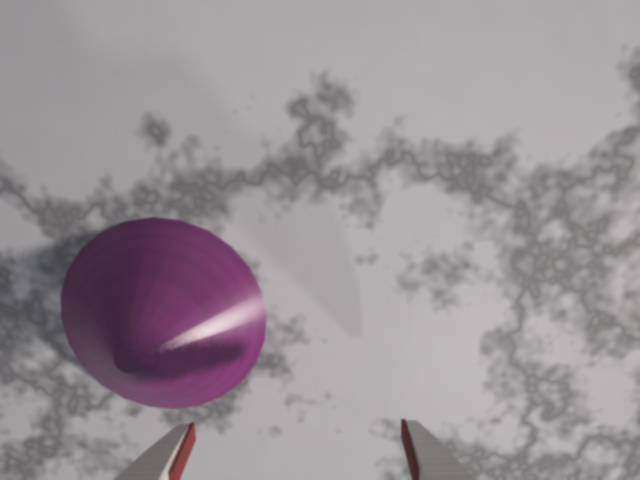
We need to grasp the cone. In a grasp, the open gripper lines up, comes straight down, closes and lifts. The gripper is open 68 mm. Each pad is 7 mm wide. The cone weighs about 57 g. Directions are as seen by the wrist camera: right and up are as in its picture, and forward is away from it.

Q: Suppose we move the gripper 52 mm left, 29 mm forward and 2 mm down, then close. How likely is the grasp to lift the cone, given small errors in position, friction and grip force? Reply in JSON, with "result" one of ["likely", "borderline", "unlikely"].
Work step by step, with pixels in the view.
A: Open fingertips: (84, 404) and (255, 401)
Their height above the table: 6 mm
Way in: clear.
The fingers overlap it by 3 mm from their tips.
They meet a corner or a slope.
That's too steep for friction to hold.
Answer: {"result": "unlikely"}

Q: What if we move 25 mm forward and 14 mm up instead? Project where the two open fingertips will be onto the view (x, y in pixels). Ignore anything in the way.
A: (214, 366) and (388, 363)

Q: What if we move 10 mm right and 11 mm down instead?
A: (226, 462) and (432, 459)

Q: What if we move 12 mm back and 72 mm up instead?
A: (184, 210) and (407, 205)

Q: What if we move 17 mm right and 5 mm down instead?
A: (245, 446) and (450, 442)
